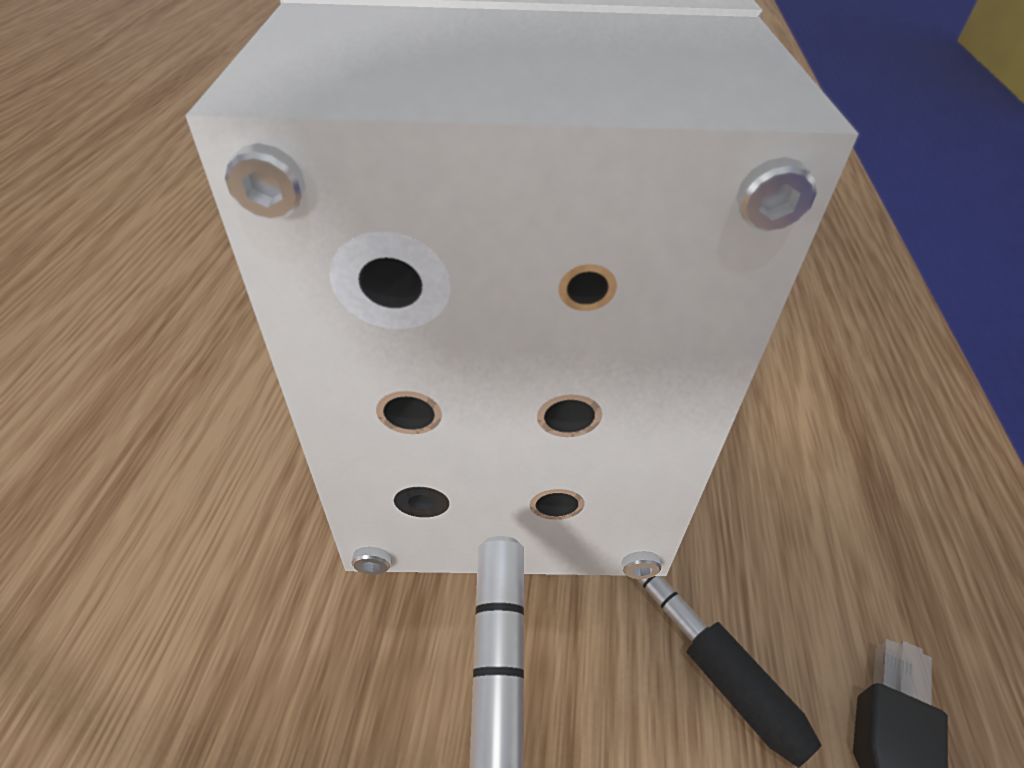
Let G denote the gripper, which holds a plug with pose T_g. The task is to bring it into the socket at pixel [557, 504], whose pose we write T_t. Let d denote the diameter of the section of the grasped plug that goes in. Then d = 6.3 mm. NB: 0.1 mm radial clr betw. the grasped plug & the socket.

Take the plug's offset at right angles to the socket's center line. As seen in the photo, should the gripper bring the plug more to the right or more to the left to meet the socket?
It should bring it more to the right.
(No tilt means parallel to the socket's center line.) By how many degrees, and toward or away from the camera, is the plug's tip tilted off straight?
12 degrees, toward the camera.
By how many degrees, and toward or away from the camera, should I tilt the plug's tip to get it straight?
12 degrees, away from the camera.
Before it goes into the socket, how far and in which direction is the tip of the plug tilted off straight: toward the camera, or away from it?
12° toward the camera
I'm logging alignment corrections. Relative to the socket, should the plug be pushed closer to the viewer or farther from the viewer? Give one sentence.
It should be pushed farther from the viewer.
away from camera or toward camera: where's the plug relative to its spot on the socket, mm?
toward camera, 3 mm
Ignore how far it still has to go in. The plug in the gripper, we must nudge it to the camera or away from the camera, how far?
Away from the camera, 3 mm.
